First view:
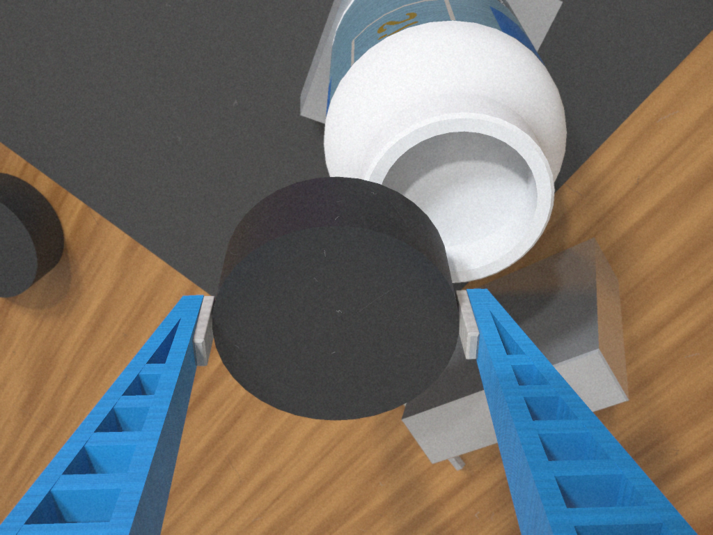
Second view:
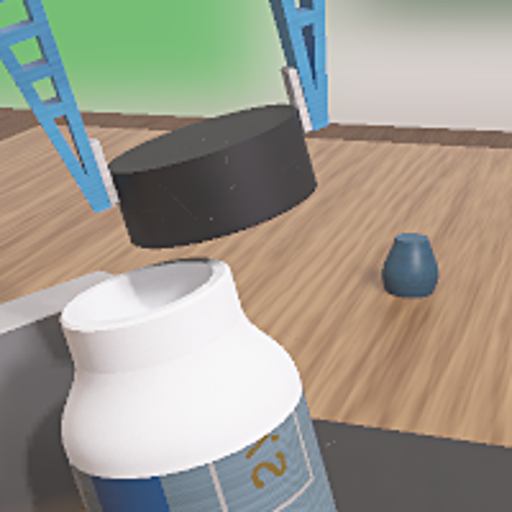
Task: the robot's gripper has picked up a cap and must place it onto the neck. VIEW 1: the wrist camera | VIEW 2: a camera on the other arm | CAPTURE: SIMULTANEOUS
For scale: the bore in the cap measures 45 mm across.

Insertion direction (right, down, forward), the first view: [0.00, -0.56, 0.83]
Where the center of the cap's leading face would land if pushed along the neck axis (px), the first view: (337, 253)
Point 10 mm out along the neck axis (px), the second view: (131, 252)
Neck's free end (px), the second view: (143, 290)
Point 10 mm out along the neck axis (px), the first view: (462, 228)
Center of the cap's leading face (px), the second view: (222, 211)

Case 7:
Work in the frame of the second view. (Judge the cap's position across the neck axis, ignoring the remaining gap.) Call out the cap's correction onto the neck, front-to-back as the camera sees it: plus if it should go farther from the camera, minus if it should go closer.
-16.8 mm
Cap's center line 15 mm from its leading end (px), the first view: (336, 316)

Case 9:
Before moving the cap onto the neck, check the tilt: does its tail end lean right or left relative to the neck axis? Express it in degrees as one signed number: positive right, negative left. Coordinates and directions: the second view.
-1
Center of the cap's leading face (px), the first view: (336, 275)

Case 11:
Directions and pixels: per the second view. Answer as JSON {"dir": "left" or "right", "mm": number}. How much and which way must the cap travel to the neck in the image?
{"dir": "left", "mm": 24.7}

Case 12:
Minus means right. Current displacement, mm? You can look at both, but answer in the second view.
-24.7 mm
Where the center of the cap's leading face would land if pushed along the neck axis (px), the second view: (232, 244)
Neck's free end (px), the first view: (457, 205)
